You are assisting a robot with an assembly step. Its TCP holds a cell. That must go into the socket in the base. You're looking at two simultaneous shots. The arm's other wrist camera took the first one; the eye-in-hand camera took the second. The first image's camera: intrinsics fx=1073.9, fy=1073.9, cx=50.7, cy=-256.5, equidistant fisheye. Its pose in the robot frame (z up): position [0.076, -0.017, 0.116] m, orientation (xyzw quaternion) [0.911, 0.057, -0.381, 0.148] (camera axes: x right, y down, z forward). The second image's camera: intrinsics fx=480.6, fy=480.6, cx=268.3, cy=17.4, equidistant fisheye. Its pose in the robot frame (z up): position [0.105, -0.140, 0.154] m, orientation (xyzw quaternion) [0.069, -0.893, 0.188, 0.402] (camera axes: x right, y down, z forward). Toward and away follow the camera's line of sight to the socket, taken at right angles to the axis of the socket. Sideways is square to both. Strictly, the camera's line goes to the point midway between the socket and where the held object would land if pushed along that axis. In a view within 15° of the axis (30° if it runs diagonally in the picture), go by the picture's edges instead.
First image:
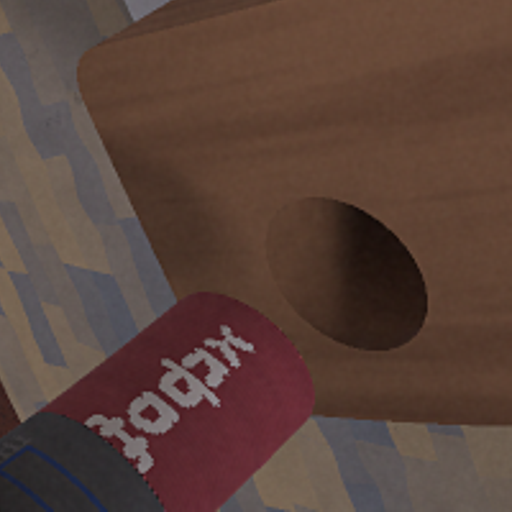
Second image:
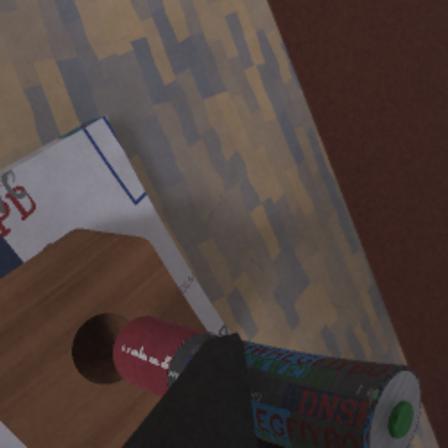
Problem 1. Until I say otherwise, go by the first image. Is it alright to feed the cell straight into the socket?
No. Move the cell 1.1 mm to the right and 3.8 mm nearer to the camera. Then guide it straight in.
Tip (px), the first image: [241, 361]
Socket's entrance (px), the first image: [343, 276]
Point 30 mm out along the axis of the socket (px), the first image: [156, 452]
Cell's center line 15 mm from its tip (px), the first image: [142, 450]
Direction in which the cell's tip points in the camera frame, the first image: [0.71, -0.23, 0.67]
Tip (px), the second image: [145, 350]
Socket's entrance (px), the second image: [107, 349]
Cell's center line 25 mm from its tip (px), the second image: [215, 376]
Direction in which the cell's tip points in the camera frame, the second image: [-0.75, 0.28, 0.61]
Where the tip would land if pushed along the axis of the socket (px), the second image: [114, 337]
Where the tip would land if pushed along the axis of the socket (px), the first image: [320, 286]
